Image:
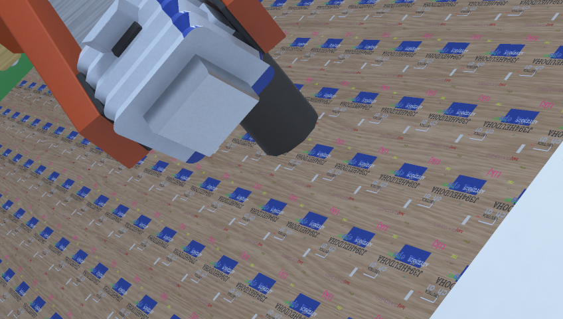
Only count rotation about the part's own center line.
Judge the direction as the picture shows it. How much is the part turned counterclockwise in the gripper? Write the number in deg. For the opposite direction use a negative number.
+13
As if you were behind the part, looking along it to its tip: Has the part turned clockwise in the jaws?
yes
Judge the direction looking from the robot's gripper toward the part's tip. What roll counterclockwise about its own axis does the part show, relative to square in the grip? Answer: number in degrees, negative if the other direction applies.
-13
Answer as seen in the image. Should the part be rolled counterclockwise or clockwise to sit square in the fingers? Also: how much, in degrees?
clockwise, 13°
